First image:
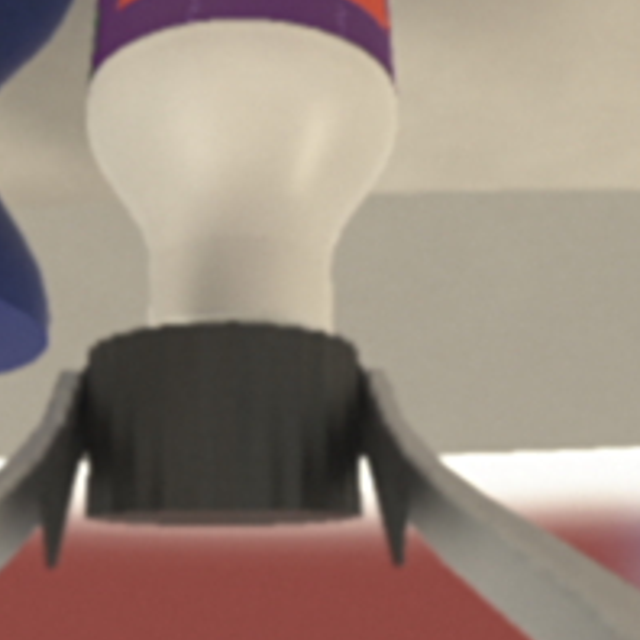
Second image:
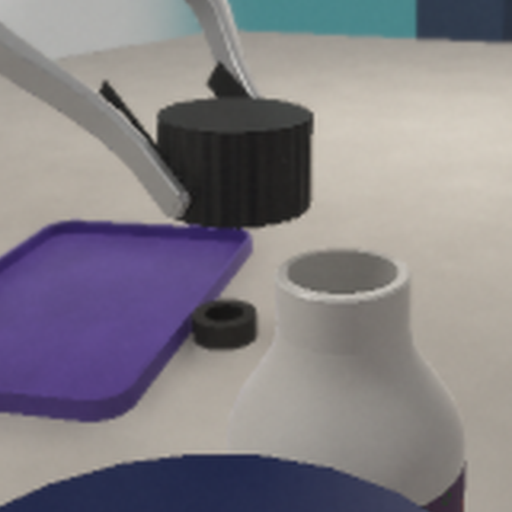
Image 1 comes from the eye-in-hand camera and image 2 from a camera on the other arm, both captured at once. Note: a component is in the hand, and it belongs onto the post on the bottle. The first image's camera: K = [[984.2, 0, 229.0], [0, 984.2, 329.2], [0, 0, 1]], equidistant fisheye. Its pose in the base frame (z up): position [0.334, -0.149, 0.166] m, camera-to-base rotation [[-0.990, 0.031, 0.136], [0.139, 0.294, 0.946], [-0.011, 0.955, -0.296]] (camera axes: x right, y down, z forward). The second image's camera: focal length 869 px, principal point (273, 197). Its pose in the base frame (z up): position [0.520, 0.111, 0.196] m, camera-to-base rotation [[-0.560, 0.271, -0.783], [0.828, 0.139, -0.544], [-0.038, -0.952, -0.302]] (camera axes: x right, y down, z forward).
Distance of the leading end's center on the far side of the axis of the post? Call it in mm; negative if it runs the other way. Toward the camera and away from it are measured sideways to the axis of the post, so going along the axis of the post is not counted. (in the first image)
-31.7
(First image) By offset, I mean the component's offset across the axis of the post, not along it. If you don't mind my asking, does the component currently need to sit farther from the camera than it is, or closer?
farther
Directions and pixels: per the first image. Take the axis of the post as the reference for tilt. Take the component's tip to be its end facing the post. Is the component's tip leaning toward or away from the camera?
It's leaning toward the camera.
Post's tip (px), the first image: (240, 340)
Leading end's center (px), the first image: (222, 355)
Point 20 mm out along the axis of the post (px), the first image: (239, 452)
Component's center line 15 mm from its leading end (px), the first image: (223, 461)
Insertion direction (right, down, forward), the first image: [0.01, -0.96, 0.30]
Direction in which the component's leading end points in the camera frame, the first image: [-0.01, -0.97, 0.25]
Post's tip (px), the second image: (342, 271)
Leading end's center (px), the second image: (235, 202)
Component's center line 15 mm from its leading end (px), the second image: (235, 145)
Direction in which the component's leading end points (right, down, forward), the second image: [-0.01, 0.95, 0.32]
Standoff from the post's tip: 11.7 mm
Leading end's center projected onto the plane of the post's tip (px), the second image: (238, 246)
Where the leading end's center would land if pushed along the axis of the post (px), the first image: (223, 277)
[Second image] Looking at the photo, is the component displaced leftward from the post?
Yes
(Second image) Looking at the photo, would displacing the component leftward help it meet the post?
No
